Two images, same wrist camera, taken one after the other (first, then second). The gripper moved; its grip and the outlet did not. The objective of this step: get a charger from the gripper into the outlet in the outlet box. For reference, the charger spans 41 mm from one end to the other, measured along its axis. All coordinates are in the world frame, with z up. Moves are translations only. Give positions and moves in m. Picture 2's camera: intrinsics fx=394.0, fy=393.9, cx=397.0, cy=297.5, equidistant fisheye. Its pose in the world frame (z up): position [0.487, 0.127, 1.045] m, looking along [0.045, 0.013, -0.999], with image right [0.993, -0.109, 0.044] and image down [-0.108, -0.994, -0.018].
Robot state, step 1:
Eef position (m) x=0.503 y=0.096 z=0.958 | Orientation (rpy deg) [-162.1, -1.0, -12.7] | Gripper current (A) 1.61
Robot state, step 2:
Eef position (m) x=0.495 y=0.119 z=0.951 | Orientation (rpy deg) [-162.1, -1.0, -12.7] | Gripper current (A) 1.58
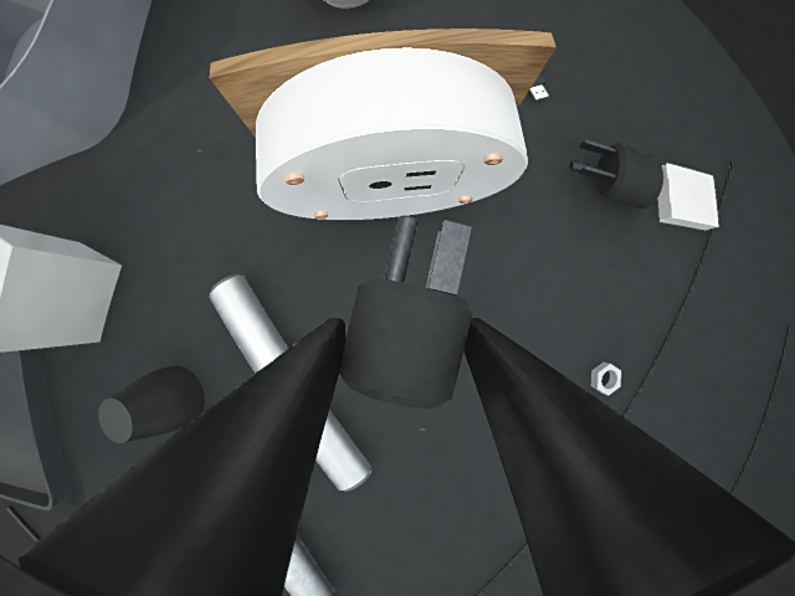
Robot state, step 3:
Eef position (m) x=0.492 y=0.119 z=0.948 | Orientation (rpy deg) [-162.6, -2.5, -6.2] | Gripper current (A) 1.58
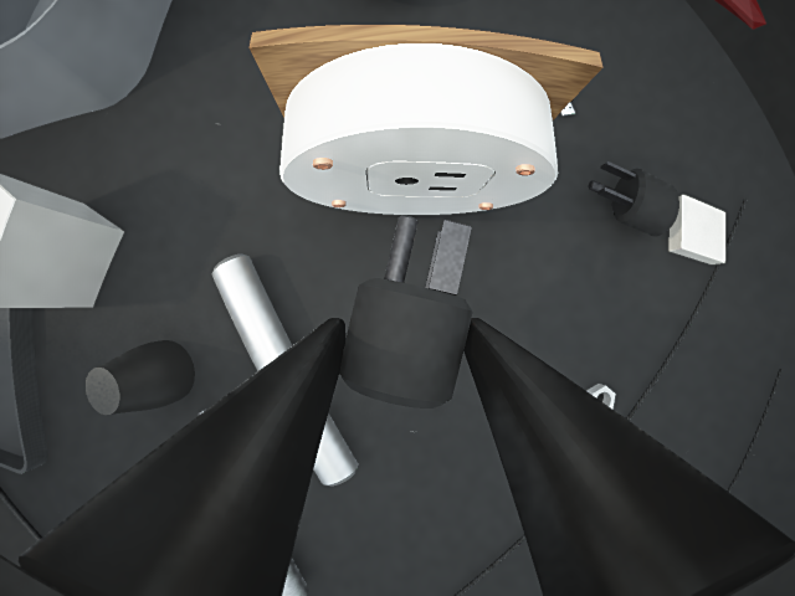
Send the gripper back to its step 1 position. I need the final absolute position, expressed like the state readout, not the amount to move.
x=0.503 y=0.096 z=0.958
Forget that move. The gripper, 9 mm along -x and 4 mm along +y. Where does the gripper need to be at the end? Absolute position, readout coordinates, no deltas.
x=0.483 y=0.123 z=0.948
